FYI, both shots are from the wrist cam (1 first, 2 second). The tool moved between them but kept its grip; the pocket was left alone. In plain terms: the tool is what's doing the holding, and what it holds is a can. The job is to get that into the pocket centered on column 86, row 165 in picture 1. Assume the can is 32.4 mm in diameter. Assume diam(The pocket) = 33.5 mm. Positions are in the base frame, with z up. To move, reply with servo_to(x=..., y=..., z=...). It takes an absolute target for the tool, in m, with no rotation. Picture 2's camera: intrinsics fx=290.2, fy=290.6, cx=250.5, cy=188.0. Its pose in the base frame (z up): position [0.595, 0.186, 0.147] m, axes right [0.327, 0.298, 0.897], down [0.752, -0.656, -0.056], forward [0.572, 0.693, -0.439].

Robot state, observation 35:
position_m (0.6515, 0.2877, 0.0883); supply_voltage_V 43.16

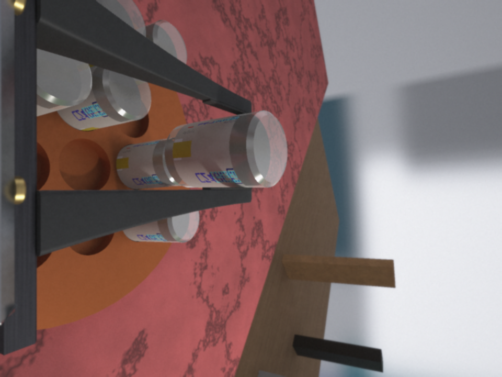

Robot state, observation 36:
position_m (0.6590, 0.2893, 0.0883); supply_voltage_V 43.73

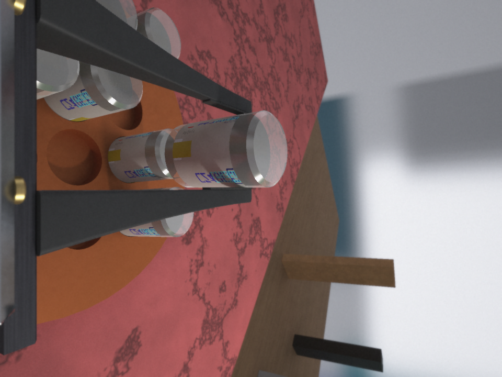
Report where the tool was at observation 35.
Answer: (0.6515, 0.2877, 0.0883)
